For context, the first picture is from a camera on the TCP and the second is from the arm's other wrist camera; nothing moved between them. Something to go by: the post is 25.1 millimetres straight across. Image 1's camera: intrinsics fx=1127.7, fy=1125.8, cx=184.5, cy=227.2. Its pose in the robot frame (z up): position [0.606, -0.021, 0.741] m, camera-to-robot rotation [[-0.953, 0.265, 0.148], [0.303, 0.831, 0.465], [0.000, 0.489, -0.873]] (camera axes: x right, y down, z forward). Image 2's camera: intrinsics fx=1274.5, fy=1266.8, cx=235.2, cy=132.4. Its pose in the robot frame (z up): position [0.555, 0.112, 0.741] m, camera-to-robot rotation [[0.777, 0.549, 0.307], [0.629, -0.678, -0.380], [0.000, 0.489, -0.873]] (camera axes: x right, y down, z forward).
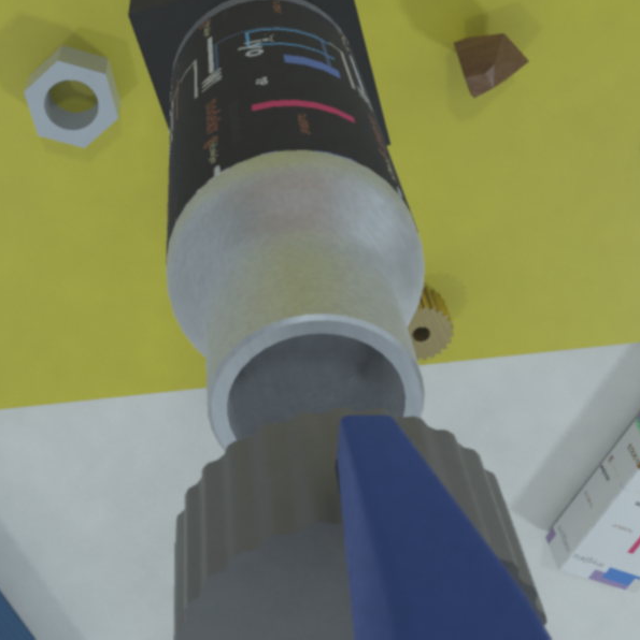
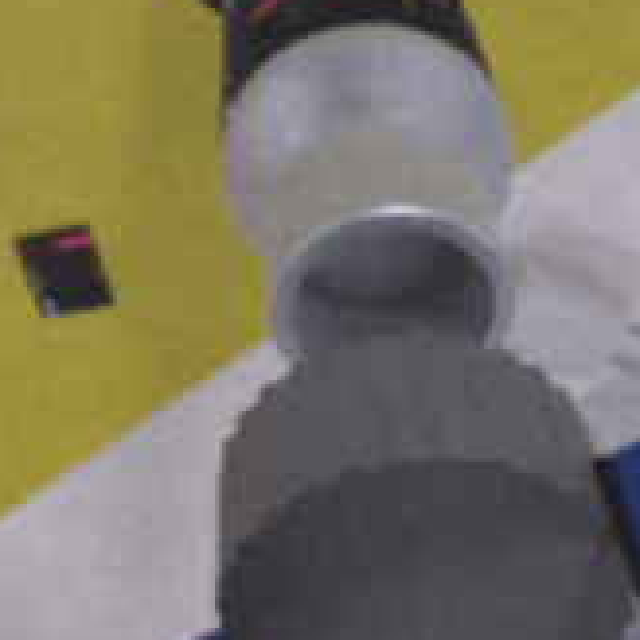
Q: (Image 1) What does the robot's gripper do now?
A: Move the grasped object 1.5 mm to the far side. Then push it straight on.
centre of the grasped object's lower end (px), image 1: x=340, y=538
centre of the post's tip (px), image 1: x=316, y=407
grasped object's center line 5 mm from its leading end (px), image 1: x=346, y=577
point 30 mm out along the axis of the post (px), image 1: x=349, y=612
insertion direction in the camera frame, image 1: [0.00, -0.49, 0.87]
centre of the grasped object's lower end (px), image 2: x=405, y=480
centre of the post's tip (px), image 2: x=392, y=313
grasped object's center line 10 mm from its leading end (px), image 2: x=419, y=572
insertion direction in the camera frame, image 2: [0.00, -0.49, 0.87]
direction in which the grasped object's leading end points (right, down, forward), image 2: [0.00, -0.49, 0.87]
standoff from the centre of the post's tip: 22.3 mm
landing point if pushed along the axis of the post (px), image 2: x=379, y=320
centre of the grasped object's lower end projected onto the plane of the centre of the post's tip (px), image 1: x=316, y=396
